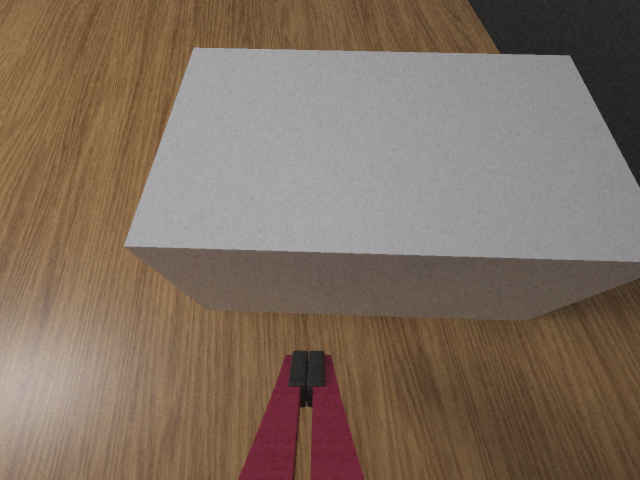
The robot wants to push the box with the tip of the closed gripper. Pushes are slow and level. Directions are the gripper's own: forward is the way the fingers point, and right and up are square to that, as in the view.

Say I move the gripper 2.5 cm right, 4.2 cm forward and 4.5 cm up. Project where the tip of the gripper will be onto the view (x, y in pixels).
(361, 226)

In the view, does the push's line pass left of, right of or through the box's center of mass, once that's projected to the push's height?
Through it

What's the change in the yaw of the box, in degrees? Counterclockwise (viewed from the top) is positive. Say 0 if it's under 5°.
0
